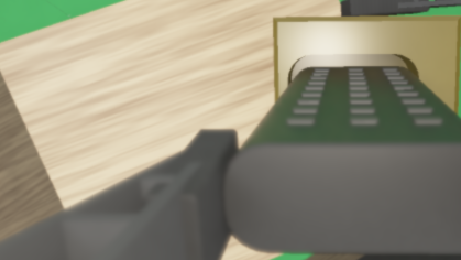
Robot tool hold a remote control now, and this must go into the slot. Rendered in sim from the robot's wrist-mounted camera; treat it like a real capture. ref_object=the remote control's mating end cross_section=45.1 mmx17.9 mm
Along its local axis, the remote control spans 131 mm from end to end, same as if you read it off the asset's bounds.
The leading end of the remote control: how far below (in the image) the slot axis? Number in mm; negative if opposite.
1.4
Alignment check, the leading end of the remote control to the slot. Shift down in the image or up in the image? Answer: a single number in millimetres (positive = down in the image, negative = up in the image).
-1.4
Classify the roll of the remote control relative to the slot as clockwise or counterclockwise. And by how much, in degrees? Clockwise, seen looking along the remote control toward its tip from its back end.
0°
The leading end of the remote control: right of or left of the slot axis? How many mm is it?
0.0 mm
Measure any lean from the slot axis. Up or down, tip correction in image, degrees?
Down 4°
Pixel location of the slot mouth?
(353, 85)
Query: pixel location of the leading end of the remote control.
(354, 91)
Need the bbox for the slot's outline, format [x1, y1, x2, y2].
[287, 53, 419, 115]
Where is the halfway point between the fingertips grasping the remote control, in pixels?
(363, 171)
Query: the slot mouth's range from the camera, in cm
23.3 cm
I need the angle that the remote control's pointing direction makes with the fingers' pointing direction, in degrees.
5°
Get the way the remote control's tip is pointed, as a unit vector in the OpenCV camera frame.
[0.04, -0.26, 0.97]
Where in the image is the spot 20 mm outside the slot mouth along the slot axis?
(355, 88)
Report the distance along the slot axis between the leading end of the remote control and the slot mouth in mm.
Hard to tell when looking along the axis: roughly 0 to 16 mm. A side view would settle it.
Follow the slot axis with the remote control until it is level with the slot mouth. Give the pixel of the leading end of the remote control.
(353, 88)
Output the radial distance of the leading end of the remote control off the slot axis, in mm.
1.4 mm
